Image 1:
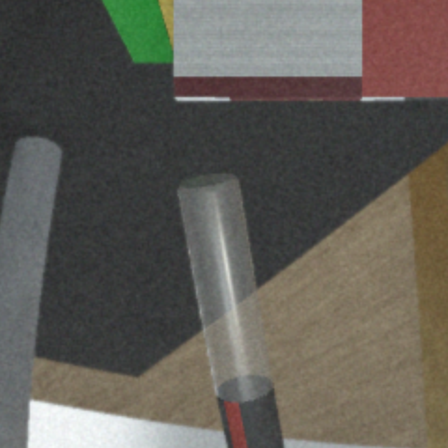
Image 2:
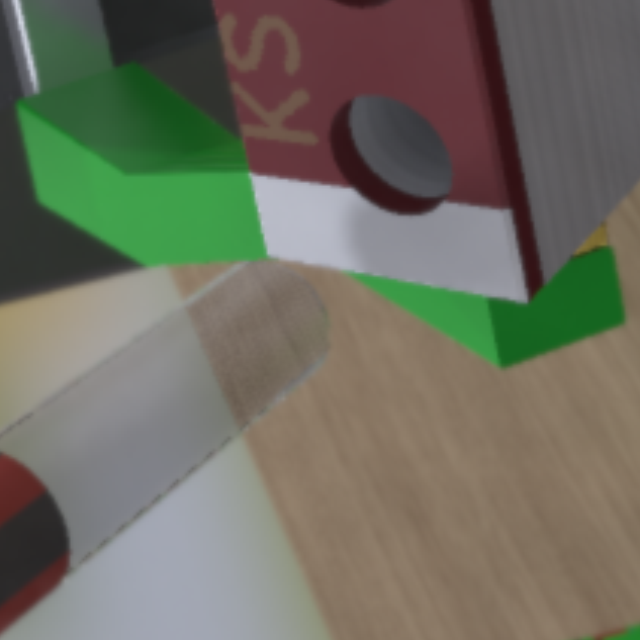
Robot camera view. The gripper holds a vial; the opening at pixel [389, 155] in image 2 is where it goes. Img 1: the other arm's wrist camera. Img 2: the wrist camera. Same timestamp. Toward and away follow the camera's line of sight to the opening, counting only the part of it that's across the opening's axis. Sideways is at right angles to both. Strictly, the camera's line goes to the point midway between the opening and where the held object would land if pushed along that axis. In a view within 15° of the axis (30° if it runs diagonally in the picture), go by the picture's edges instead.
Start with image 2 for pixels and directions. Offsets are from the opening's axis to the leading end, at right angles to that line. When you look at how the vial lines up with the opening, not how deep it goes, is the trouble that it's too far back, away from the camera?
Yes
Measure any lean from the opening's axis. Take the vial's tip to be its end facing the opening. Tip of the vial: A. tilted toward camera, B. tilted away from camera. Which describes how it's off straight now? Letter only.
B
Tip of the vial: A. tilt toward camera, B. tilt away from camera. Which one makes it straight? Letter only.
A
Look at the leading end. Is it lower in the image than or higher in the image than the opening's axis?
Lower
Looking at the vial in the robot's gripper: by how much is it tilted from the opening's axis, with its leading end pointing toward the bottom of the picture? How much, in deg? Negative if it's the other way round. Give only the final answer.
3
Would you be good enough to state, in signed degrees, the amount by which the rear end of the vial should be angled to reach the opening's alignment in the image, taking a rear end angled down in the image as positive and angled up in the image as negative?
+3°
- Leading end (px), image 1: (207, 180)
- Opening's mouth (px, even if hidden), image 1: (260, 94)
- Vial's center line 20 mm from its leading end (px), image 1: (229, 305)
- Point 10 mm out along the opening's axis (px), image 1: (261, 160)
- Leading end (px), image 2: (277, 316)
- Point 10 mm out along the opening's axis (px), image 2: (323, 214)
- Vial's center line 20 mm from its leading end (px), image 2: (133, 425)
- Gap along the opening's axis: 12.4 mm
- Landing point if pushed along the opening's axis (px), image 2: (359, 240)
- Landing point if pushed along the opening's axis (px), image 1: (206, 96)
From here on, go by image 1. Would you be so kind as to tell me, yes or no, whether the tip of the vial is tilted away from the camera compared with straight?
No
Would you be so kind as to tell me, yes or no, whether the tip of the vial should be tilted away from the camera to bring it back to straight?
Yes
